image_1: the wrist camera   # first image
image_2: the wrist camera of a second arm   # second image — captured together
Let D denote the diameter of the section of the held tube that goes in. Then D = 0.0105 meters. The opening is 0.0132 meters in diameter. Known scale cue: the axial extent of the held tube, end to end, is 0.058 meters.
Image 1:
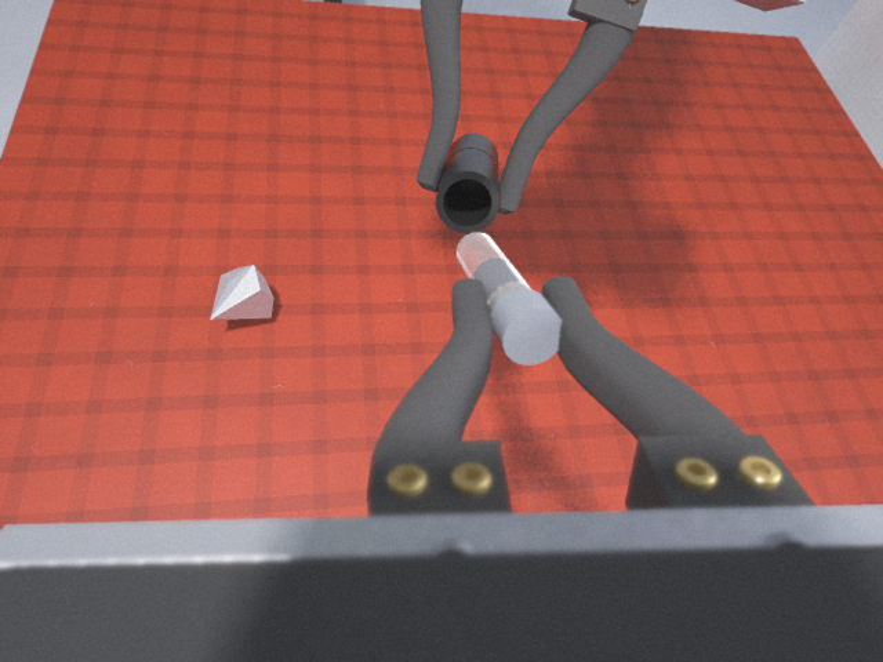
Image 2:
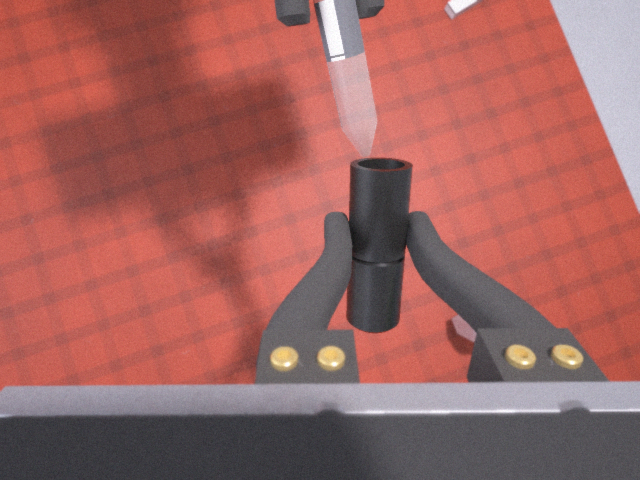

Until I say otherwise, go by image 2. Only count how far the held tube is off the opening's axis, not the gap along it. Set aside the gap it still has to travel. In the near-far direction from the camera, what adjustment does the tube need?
Move it nearer the camera.
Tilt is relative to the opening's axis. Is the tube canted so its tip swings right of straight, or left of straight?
Right
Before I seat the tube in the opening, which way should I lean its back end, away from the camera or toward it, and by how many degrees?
Away from the camera, by 7 degrees.
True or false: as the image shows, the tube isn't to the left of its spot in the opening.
False
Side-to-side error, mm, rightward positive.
-5 mm
